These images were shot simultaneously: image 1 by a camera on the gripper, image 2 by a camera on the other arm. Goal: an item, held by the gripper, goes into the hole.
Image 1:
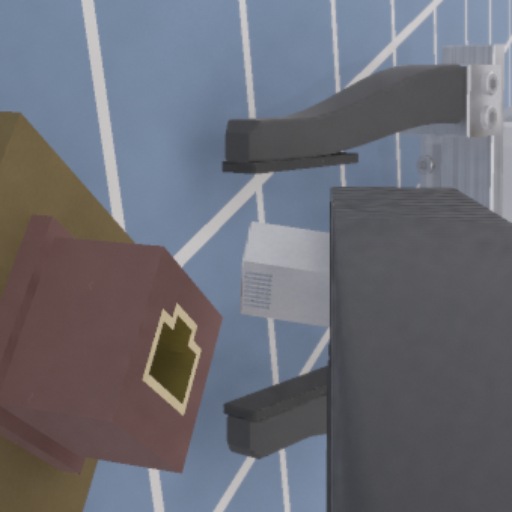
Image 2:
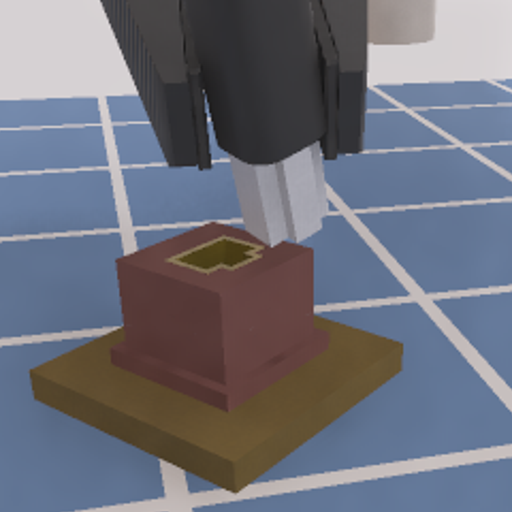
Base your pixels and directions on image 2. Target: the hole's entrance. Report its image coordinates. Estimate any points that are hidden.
(216, 253)

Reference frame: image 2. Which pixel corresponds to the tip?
(287, 222)

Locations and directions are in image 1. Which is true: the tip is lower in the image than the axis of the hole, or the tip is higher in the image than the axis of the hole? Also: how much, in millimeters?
13 mm higher

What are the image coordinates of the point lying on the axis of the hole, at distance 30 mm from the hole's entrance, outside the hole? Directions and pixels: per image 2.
(204, 63)

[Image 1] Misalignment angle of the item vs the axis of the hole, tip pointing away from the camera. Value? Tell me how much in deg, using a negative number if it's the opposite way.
-17

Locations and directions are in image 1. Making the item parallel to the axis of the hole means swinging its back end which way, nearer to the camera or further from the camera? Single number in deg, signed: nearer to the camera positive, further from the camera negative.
17

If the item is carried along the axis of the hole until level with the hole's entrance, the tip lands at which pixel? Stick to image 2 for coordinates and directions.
(288, 268)

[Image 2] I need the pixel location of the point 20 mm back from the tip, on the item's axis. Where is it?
(266, 104)

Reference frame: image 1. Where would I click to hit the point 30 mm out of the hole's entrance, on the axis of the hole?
(396, 392)

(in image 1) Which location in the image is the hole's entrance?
(173, 363)

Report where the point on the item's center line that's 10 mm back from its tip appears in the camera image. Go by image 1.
(319, 279)

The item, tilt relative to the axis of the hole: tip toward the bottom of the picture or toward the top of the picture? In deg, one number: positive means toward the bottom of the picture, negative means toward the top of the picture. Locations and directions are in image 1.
-2

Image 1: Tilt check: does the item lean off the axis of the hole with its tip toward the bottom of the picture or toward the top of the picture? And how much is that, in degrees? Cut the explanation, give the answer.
2 degrees up

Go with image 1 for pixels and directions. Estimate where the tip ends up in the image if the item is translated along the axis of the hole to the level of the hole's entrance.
(193, 263)

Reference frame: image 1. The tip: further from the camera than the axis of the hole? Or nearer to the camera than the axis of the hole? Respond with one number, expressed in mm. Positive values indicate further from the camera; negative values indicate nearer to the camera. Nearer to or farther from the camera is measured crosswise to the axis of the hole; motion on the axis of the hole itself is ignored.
2

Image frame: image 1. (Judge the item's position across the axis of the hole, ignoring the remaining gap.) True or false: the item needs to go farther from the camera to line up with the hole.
False

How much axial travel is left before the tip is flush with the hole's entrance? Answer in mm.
8 mm

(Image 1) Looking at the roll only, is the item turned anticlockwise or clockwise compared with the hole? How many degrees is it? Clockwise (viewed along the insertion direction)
15 degrees clockwise

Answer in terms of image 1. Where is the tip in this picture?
(244, 268)

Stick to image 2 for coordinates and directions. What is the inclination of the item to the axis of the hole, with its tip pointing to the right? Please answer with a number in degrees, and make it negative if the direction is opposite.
8

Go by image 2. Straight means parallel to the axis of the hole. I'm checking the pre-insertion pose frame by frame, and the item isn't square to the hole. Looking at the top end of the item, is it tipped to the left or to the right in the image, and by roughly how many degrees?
To the left, about 8°
